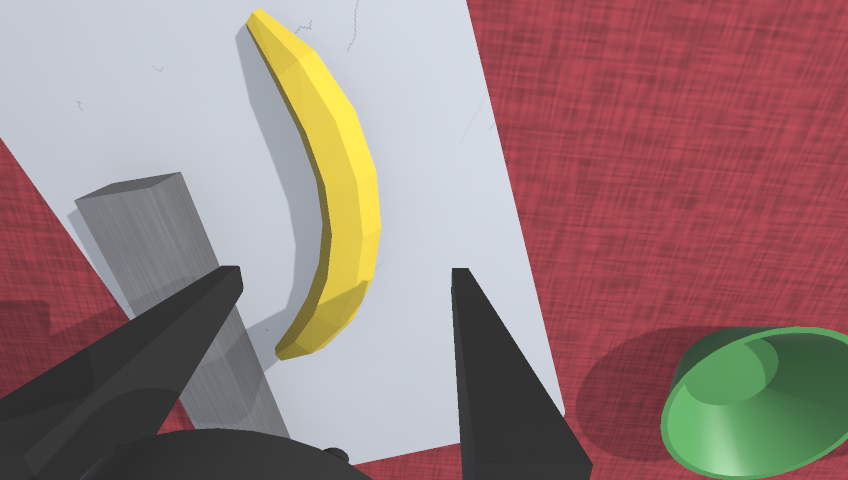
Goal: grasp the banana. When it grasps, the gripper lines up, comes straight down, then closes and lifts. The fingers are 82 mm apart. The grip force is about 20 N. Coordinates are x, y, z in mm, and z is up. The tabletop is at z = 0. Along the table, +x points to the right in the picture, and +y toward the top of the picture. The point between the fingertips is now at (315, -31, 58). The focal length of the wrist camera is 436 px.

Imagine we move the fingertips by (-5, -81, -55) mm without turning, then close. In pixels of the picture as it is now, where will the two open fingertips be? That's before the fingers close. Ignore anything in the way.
(295, 351) and (435, 353)

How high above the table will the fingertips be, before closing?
4 mm

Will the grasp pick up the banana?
No.

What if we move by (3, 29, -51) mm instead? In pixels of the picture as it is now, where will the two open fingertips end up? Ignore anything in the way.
(281, 169) and (455, 171)

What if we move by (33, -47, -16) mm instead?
(342, 348) and (518, 351)

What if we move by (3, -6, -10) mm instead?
(260, 277) and (456, 279)

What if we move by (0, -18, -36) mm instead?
(277, 271) and (447, 273)

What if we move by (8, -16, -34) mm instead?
(292, 271) and (464, 273)

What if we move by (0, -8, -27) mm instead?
(268, 263) and (448, 265)
